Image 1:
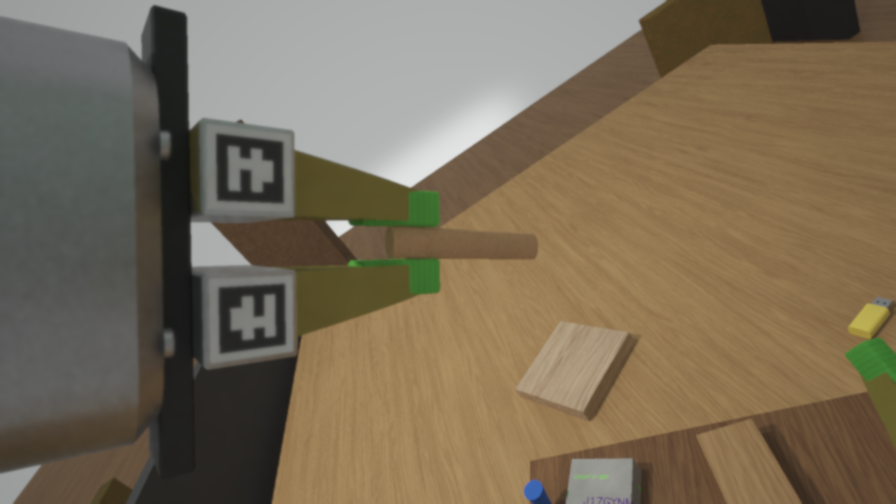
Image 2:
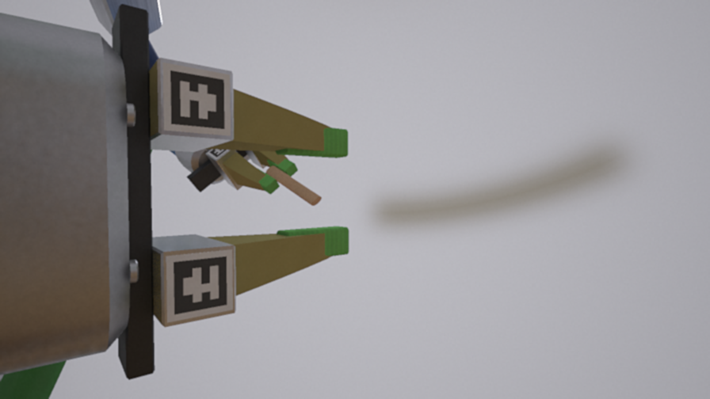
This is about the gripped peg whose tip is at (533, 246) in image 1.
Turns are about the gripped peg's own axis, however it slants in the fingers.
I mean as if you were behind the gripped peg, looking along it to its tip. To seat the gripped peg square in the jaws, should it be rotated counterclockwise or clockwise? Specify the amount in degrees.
clockwise, 3°
